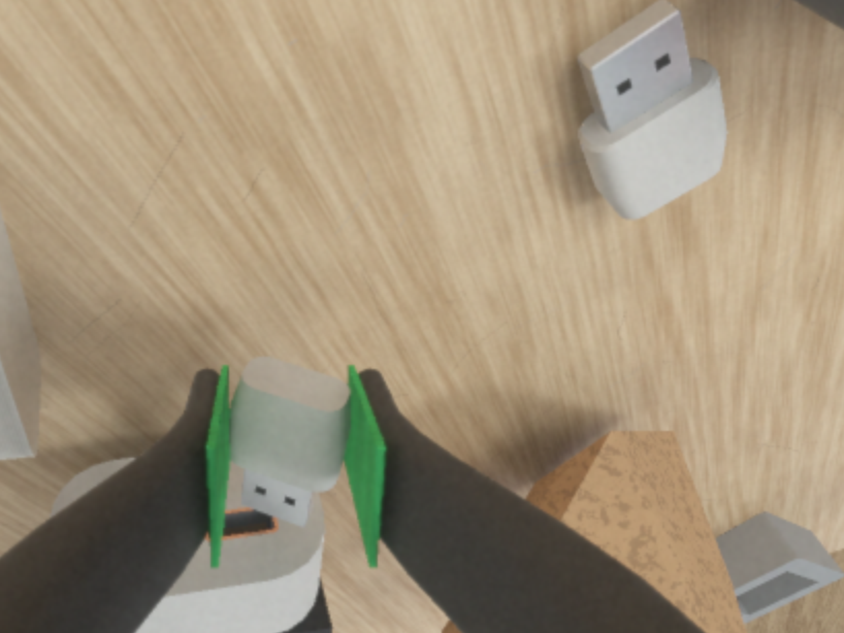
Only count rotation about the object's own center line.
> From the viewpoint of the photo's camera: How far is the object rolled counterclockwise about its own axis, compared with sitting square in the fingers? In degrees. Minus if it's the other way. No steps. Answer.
-21.4
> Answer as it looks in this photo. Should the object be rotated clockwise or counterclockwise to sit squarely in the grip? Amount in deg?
21.4 degrees counterclockwise
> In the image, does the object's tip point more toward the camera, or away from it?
Away
